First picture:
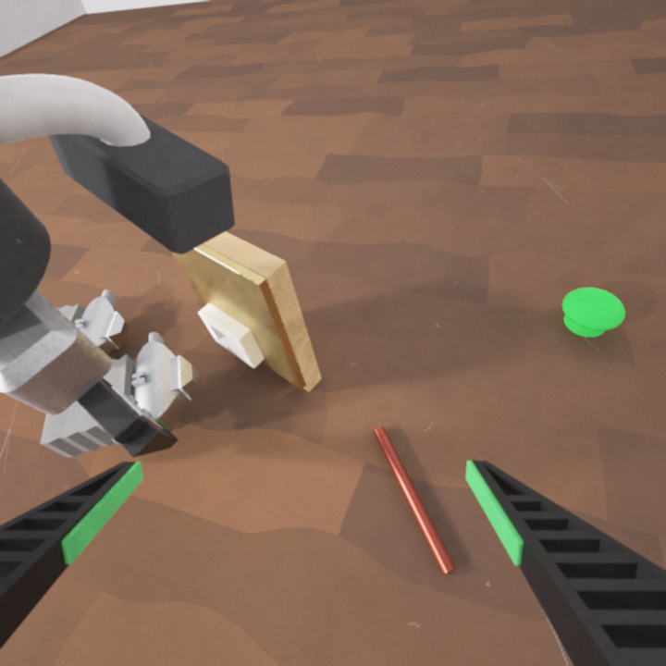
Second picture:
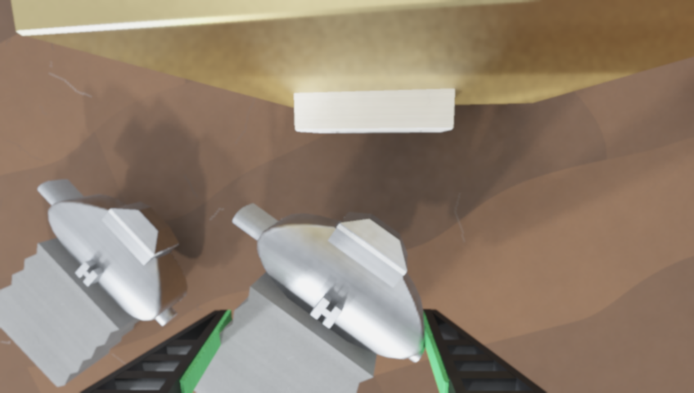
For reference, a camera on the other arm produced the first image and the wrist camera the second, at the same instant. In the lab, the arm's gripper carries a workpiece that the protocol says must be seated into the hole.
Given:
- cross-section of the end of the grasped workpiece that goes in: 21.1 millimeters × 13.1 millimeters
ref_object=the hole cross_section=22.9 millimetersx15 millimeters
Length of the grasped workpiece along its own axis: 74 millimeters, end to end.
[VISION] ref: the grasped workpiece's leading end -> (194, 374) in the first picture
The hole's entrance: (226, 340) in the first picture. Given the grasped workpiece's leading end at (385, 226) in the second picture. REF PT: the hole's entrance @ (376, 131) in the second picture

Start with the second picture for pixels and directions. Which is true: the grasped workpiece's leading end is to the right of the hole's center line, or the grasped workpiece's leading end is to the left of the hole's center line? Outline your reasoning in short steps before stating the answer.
Tip at (385, 226), hole at (376, 131)
Gap along the axis ≈ 25.6 mm
Pushed straight in, it lands at (386, 131)
Its miss has a component of 9.8 px to the right
Scale that way ≈ 3.85 px/mm
Offset = 9.8 / 3.85 = 2.5 mm
Final answer: Right
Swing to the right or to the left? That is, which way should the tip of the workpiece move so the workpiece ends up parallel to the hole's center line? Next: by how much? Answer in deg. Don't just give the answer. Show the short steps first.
Tip at (385, 226)
50 mm back along its center line: (291, 351)
If it were straight, that would be at (383, 389)
The difference has a component of 92.5 px to the left
At about 3.27 px/mm, that's 92.5 / 3.27 = 28.3 mm
Its rear end leans asin(28.3 / 50) = 34° that way, so its tip points to the right
Final answer: Left, 34 degrees
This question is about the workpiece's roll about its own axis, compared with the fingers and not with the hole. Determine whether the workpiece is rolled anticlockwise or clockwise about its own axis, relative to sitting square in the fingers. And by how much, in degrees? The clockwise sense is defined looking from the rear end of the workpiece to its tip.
Anticlockwise, 11 degrees
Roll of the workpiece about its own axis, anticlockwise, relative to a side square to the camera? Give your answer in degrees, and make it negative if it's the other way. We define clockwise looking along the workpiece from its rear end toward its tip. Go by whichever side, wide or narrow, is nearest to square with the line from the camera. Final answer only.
-6
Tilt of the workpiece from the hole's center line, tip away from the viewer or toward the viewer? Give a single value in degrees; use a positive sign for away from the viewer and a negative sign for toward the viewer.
-4
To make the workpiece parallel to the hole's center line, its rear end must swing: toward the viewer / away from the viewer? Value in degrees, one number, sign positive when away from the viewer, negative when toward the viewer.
-4
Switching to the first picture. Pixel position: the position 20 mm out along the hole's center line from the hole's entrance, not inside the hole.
(199, 365)
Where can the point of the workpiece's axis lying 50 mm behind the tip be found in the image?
(104, 403)
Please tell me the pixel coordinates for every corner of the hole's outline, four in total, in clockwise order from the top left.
(208, 324), (234, 342), (243, 357), (218, 339)
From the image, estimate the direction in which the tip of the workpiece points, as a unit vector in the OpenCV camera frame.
[0.95, -0.31, 0.04]
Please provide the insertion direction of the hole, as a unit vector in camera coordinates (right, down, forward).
[0.63, -0.67, 0.39]
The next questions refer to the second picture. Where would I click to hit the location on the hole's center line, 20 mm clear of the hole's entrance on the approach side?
(376, 206)
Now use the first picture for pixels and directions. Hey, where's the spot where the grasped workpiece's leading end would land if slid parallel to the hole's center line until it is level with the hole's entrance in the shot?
(229, 342)
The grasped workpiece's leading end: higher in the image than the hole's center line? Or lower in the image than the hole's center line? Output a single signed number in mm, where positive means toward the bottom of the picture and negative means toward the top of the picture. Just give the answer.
1.9
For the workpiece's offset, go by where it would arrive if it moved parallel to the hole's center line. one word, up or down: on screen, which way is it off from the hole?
down
